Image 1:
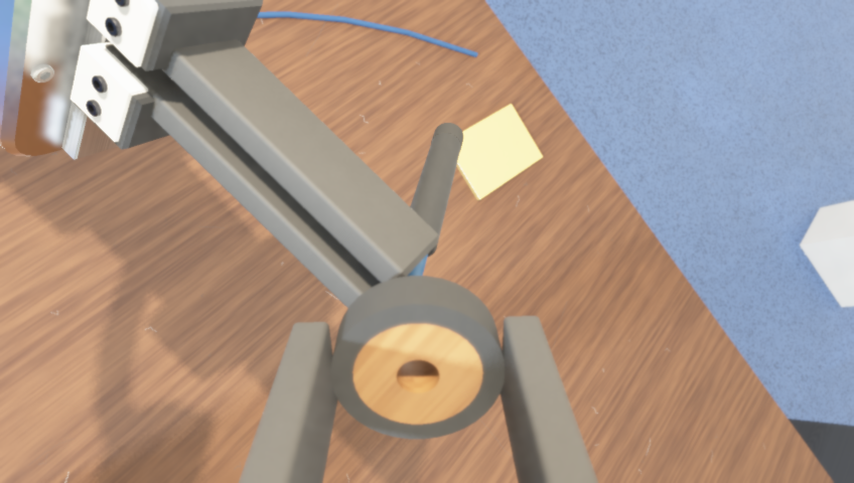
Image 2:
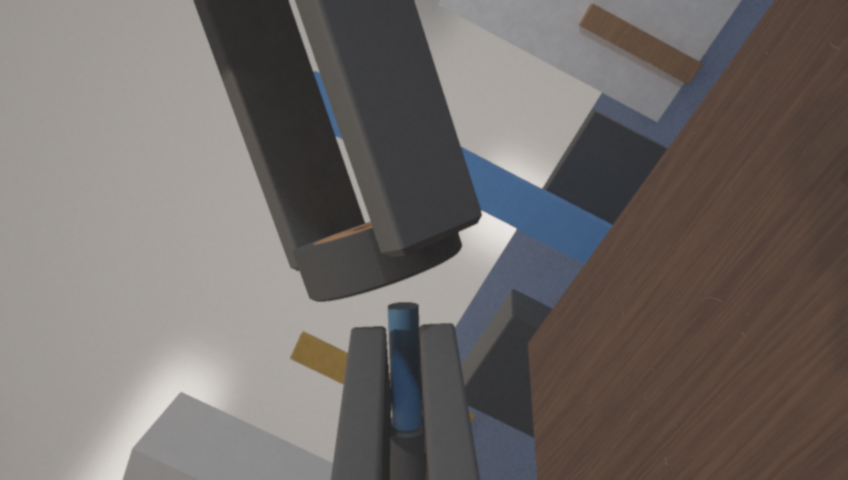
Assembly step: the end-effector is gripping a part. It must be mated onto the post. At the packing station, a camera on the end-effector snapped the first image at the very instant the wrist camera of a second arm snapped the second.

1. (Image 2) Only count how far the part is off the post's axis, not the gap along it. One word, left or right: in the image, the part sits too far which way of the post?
left
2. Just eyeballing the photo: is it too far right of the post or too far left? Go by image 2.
It's too far left.
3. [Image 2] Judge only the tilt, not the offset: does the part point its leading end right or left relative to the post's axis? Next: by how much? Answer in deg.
16.6° right
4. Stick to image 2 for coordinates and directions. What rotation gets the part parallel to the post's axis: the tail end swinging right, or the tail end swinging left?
right
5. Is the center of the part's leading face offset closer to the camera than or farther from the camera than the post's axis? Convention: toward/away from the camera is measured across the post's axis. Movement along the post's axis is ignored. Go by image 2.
farther
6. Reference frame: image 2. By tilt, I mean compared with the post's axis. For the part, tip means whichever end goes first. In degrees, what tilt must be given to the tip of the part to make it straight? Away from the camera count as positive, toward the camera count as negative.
+2.1°
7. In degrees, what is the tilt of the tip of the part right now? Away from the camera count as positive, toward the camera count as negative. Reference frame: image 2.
-2.1°
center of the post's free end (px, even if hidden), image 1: (397, 317)
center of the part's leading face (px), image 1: (417, 342)
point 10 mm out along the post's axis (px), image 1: (387, 350)
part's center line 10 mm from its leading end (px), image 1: (418, 371)
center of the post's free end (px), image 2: (403, 305)
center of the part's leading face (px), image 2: (387, 272)
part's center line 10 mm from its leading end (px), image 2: (373, 231)
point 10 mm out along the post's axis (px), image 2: (401, 261)
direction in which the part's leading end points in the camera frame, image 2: [0.31, 0.94, 0.11]
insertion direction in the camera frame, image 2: [0.03, 0.99, 0.13]
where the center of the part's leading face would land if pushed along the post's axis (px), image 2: (388, 300)
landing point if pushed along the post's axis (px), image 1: (422, 321)
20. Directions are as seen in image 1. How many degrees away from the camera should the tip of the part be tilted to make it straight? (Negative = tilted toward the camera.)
-14.8°
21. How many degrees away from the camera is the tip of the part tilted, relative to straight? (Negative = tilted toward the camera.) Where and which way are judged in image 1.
14.8°
